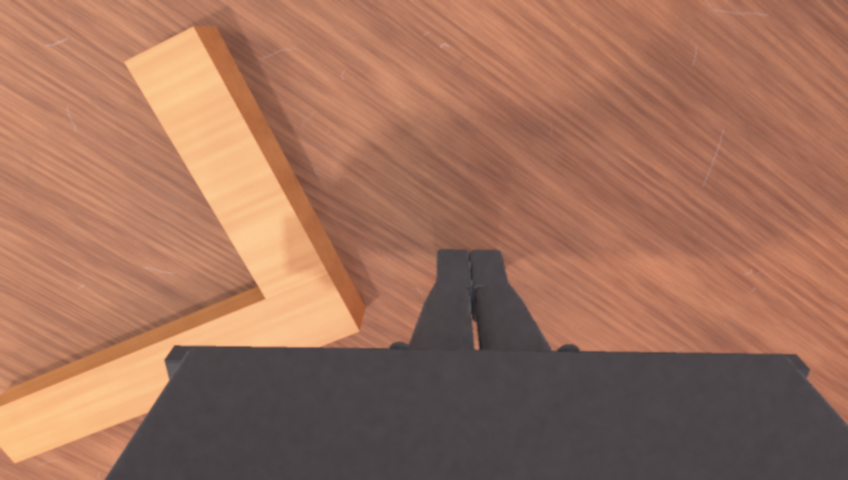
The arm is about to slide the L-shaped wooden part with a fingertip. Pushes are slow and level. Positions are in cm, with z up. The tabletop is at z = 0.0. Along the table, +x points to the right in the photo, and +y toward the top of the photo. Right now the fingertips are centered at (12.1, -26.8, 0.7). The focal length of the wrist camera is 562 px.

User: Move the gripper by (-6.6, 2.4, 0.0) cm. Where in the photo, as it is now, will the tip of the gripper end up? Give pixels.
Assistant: (240, 188)

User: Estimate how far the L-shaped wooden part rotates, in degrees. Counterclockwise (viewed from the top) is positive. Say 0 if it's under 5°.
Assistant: 18
